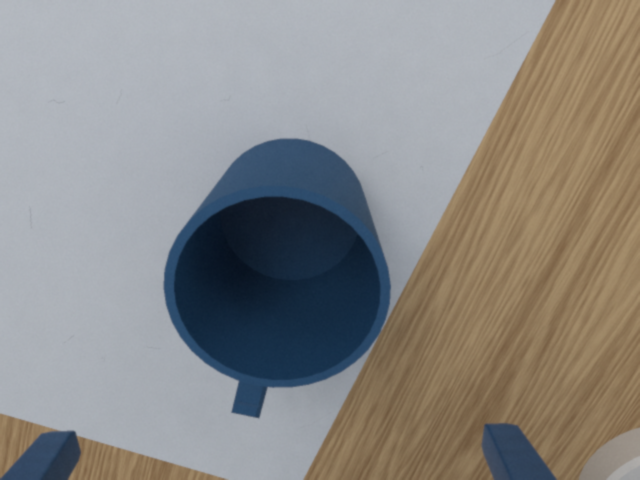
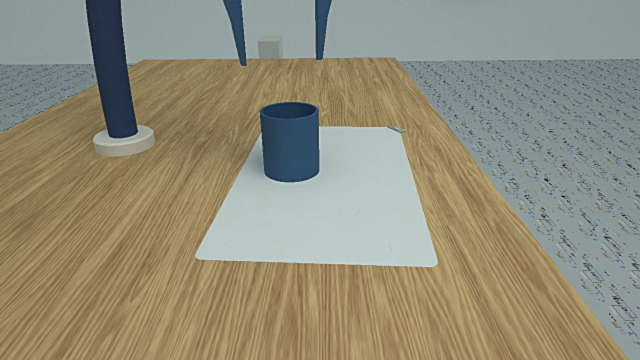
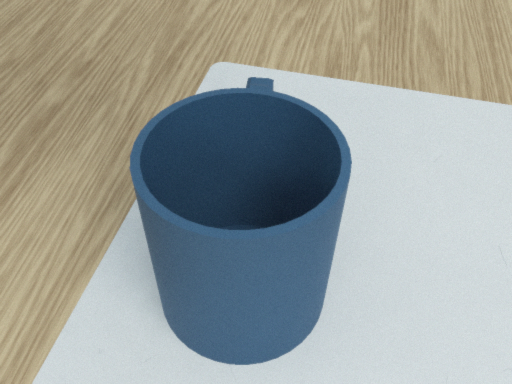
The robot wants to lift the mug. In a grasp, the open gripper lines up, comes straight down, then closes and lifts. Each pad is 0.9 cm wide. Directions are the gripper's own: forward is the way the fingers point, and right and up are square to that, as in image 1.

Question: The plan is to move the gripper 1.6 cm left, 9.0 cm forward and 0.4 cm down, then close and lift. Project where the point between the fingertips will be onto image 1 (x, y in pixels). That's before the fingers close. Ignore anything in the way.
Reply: [257, 279]

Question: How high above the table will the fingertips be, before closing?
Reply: 5.9 cm

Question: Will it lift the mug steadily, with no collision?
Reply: No

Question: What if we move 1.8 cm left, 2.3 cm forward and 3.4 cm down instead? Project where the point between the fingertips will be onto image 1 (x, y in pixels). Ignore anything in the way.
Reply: [231, 471]

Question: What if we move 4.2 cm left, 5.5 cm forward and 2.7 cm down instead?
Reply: [176, 381]

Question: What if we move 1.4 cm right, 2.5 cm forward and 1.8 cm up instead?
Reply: [336, 311]
